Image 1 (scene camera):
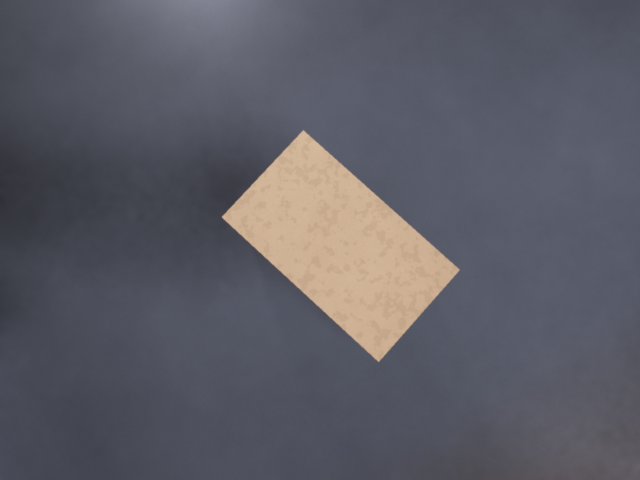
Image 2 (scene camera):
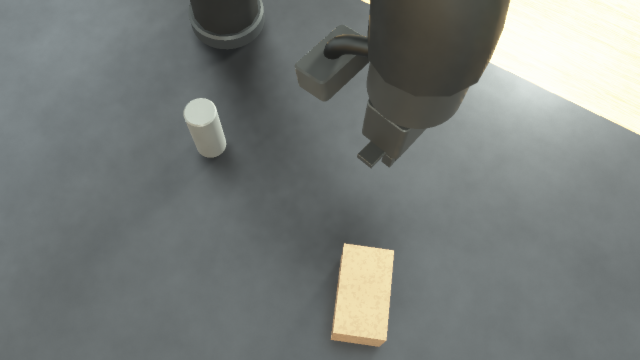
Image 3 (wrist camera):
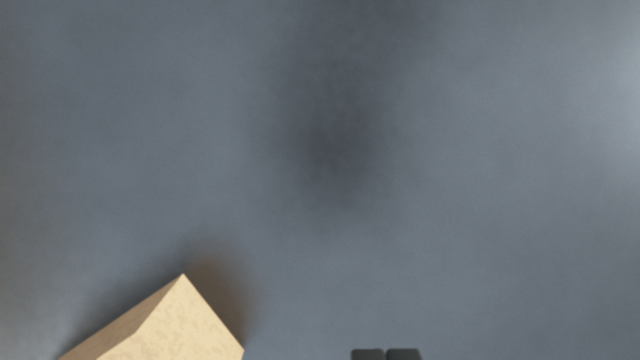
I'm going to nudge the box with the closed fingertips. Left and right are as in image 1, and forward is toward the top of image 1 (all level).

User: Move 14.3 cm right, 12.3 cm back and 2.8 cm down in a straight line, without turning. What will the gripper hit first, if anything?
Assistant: Nothing
